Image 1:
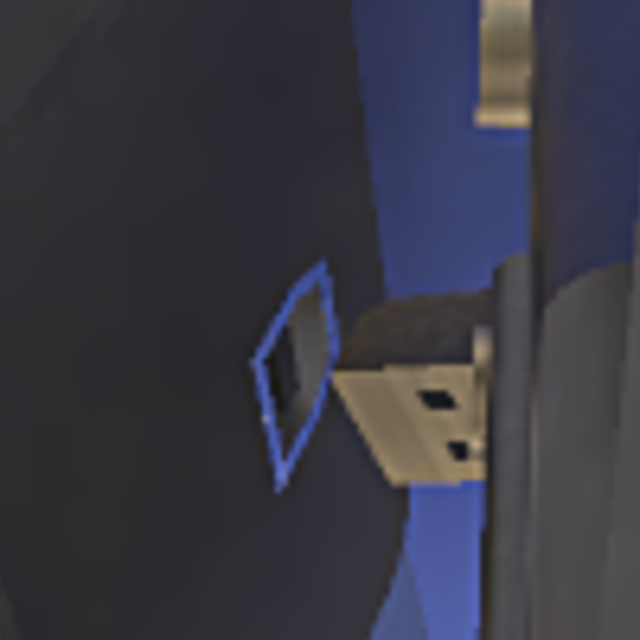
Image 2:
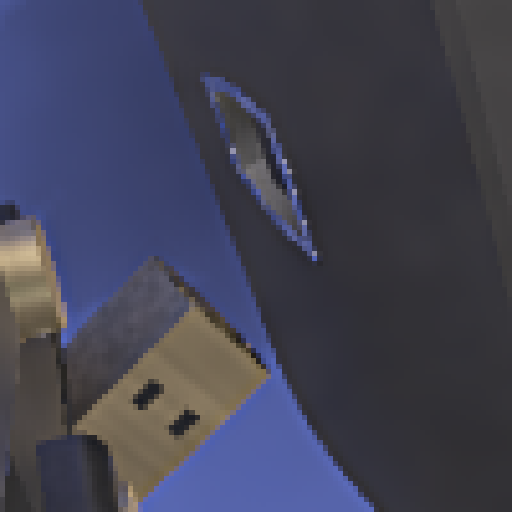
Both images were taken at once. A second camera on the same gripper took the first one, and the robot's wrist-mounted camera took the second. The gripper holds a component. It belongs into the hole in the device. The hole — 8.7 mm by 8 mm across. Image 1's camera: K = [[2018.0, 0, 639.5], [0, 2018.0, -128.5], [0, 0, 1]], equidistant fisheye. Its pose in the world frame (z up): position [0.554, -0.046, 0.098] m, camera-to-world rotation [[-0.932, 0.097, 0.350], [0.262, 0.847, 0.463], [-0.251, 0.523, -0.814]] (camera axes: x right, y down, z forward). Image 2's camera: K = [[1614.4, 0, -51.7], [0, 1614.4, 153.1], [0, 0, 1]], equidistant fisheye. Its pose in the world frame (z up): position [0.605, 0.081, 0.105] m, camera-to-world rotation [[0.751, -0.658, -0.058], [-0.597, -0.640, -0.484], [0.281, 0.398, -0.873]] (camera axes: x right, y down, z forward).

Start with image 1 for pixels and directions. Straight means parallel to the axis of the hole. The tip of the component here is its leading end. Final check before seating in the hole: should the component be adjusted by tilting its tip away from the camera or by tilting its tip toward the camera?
It should be adjusted by tilting its tip 16° toward the camera.

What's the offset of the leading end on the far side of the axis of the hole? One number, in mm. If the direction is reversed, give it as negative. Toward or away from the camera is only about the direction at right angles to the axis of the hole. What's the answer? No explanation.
-6.4

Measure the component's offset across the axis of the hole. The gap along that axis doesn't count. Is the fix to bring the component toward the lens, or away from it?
Away from the lens, 6.4 mm.

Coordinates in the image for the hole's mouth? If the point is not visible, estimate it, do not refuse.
(299, 365)

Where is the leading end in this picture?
(382, 382)

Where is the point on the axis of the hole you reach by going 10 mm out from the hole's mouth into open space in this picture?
(466, 399)

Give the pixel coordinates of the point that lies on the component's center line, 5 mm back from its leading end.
(463, 377)

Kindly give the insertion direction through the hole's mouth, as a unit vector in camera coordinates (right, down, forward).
[-0.97, -0.13, 0.22]

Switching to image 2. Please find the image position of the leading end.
(208, 307)

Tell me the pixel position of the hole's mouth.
(256, 156)

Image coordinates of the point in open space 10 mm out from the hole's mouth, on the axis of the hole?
(111, 236)

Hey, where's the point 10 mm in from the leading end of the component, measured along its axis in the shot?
(89, 426)

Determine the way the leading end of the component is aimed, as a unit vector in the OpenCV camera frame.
[0.69, -0.72, -0.10]

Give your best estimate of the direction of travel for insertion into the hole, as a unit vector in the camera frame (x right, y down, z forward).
[0.88, -0.47, 0.07]

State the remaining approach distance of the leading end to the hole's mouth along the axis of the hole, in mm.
7.0 mm

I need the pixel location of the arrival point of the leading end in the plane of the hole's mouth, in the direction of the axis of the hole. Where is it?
(310, 249)

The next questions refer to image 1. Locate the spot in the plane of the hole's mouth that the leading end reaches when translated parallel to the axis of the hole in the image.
(260, 356)

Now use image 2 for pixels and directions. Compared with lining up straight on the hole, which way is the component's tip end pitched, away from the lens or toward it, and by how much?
Toward the lens, 12°

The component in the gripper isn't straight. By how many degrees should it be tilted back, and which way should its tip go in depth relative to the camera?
12°, tip away from the camera

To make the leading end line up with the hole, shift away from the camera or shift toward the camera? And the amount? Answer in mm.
Away, 0.5 mm

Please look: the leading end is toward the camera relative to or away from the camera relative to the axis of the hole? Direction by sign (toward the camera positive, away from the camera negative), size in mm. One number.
0.5
